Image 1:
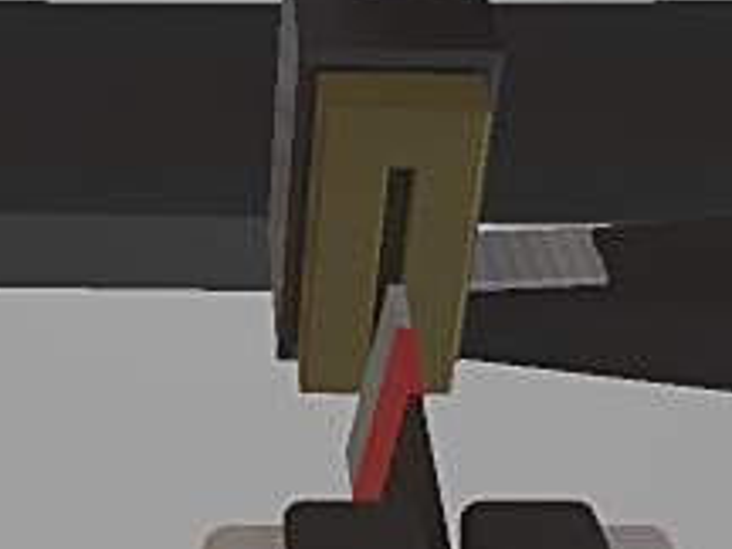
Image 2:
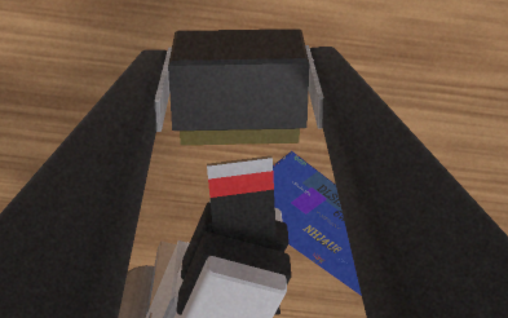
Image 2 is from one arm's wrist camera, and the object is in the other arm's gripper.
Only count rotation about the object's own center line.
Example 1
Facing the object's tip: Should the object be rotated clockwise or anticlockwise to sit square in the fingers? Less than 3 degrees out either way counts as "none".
clockwise
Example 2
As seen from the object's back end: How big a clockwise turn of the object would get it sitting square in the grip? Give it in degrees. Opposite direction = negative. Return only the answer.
-6.9
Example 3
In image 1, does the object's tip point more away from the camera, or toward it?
away
